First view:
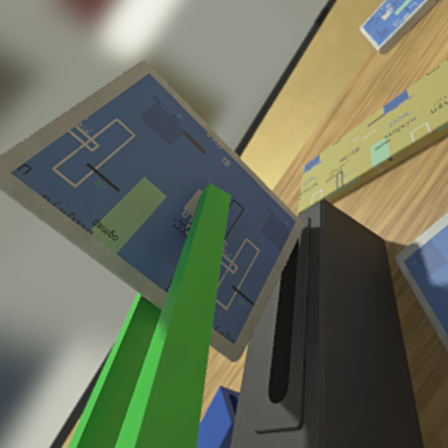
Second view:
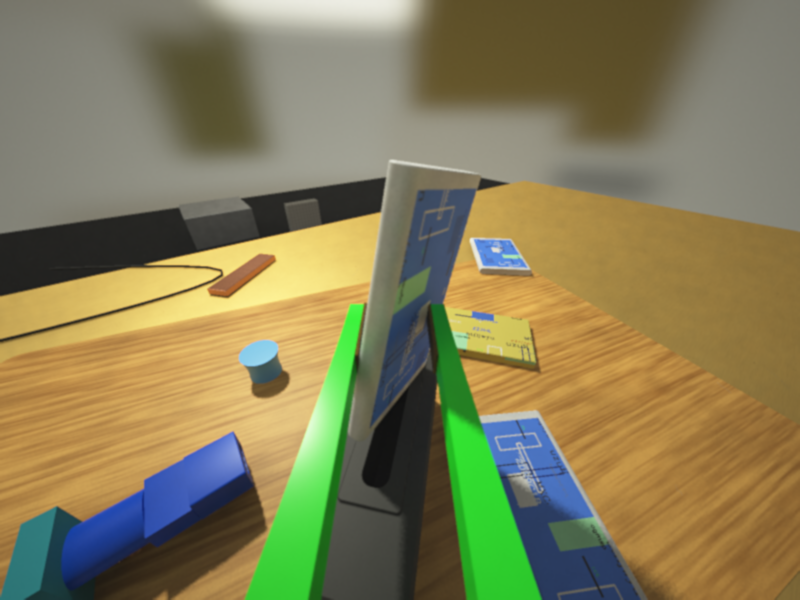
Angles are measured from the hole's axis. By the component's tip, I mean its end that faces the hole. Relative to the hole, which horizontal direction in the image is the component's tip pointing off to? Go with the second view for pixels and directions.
Left

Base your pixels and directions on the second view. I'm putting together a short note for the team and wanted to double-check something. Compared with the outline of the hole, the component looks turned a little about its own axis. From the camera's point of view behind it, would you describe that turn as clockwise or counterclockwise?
Clockwise

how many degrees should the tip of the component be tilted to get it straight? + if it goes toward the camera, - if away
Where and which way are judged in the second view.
-5.6°

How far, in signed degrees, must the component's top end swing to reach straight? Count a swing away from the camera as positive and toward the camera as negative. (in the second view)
-5.6°

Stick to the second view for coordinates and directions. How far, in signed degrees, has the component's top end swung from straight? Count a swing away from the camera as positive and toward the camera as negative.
+5.6°

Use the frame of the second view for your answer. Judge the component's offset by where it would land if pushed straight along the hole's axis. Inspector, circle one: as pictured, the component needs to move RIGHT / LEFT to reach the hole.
Left

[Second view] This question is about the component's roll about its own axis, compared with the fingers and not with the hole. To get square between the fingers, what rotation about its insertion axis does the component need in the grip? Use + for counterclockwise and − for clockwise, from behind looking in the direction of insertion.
29.6°

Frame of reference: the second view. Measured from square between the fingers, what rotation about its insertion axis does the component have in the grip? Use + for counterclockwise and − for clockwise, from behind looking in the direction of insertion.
-29.6°

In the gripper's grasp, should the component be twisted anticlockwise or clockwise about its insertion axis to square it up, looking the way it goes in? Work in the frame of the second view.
Anticlockwise

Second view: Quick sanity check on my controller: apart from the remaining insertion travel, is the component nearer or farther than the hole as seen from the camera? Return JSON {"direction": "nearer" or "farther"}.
{"direction": "farther"}
